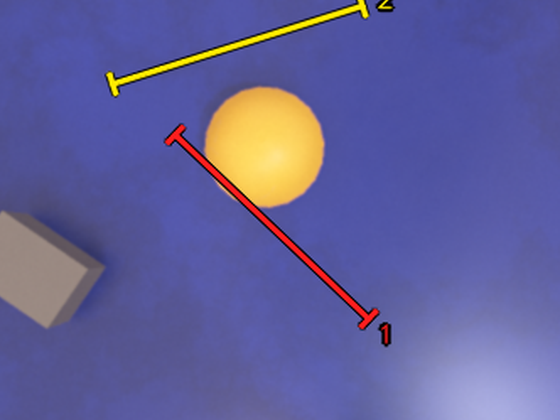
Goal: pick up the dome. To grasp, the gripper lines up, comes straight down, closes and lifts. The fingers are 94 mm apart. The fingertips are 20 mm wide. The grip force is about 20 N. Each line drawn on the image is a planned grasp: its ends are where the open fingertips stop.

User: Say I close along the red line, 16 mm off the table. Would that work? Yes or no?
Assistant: No
